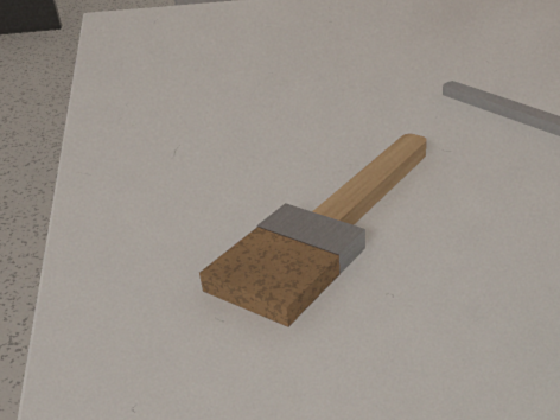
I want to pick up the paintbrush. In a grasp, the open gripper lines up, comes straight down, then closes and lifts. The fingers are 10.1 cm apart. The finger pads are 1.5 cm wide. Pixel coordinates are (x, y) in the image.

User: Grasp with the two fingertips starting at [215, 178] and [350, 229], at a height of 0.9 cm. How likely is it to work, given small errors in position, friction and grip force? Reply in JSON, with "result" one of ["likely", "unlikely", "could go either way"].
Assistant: {"result": "unlikely"}
